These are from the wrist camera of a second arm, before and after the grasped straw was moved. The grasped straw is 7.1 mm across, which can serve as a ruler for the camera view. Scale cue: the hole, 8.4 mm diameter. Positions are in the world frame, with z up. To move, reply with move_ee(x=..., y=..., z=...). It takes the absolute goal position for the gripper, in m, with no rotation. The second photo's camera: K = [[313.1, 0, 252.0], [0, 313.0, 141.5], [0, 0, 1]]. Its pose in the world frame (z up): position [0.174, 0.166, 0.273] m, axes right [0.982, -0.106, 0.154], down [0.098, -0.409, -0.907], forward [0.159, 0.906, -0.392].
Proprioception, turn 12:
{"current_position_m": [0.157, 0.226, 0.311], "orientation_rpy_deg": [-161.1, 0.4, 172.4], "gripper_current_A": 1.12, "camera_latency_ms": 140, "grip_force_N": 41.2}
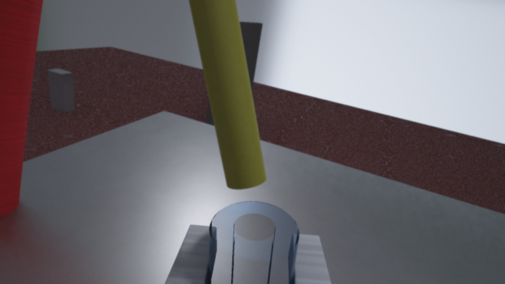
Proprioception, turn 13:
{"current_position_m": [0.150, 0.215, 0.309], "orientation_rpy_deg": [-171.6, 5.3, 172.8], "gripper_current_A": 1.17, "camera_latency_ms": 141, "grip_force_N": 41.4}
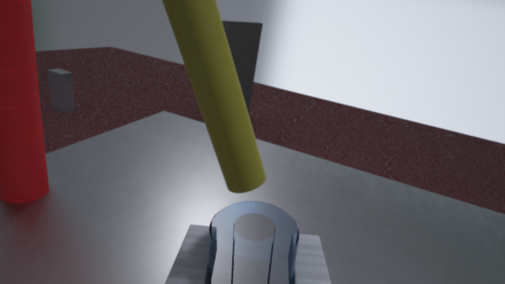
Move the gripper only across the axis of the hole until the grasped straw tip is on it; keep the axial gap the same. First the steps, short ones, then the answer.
Now at [0.150, 0.215, 0.309]
Move by [0.002, 0.003, 0.000]
x: 0.150 + 0.002 = 0.152
y: 0.215 + 0.003 = 0.218
z: 0.309 + 0.000 = 0.309
Answer: move_ee(x=0.152, y=0.218, z=0.309)

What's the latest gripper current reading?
1.17 A

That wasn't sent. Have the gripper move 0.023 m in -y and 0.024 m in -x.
move_ee(x=0.126, y=0.192, z=0.309)

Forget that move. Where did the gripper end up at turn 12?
[0.157, 0.226, 0.311]
